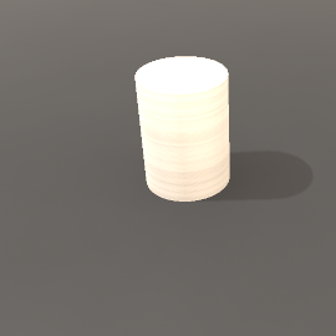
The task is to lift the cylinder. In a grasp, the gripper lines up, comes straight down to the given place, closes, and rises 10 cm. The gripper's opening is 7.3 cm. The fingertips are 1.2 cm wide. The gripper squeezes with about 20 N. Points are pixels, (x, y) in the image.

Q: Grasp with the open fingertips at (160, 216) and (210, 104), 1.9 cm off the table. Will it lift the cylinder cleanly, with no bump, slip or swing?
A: Yes
